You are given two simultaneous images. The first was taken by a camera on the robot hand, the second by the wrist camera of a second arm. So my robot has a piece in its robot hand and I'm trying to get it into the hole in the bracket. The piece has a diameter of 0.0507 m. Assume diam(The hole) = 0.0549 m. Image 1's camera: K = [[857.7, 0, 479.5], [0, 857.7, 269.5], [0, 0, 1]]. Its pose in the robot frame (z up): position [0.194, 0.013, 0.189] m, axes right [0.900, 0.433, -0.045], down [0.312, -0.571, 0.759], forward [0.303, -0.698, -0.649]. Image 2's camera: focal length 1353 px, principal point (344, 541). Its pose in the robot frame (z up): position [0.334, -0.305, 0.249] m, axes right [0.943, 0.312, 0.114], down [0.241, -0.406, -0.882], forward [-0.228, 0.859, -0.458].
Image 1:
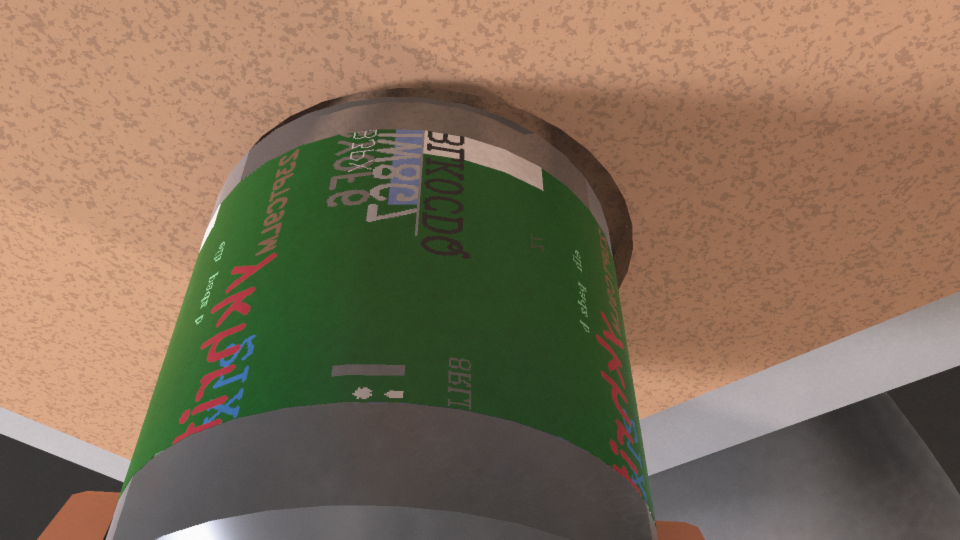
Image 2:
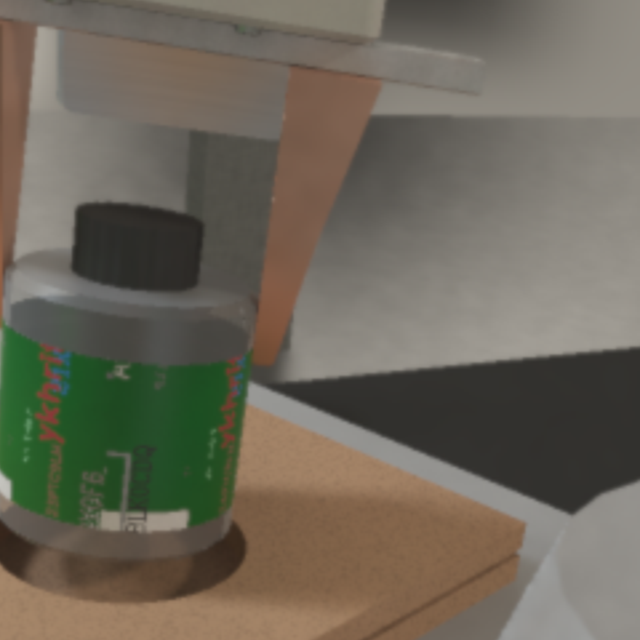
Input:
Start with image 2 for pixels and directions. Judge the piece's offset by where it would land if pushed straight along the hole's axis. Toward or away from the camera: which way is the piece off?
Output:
Away from the camera
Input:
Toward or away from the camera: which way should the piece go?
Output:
Toward the camera
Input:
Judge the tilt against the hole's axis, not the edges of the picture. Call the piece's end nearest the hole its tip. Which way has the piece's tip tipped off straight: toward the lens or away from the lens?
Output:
Toward the lens, by 4°.
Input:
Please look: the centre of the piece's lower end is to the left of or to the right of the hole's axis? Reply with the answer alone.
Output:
left
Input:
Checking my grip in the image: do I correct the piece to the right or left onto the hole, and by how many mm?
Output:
Right, 2 mm
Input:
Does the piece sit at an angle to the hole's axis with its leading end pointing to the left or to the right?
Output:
left
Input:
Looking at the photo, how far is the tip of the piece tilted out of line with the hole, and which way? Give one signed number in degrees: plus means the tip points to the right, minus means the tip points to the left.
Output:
-3°
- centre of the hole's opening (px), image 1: (429, 251)
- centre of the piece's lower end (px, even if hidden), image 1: (413, 252)
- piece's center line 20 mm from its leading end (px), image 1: (404, 373)
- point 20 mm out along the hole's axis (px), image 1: (415, 374)
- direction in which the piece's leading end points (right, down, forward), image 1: [0.00, -0.71, 0.70]
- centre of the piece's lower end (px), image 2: (112, 517)
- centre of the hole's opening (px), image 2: (119, 538)
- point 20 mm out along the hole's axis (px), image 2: (123, 453)
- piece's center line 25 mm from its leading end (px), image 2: (122, 407)
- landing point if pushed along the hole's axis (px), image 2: (112, 530)
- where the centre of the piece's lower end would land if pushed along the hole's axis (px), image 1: (415, 233)
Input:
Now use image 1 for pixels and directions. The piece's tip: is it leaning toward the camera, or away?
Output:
away
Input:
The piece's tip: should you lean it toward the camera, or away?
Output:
toward
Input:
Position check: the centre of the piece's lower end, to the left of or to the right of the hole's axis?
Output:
left
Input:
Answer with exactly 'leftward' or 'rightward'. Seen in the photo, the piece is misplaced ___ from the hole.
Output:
leftward
